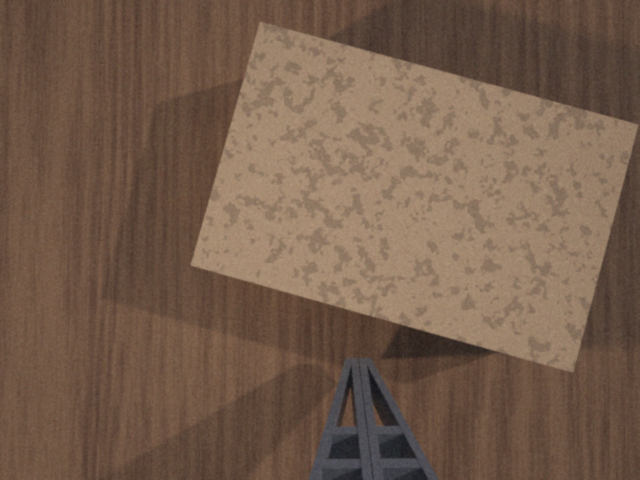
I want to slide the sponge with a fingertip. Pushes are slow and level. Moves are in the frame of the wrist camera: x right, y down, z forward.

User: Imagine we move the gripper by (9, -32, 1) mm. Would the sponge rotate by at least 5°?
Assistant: No
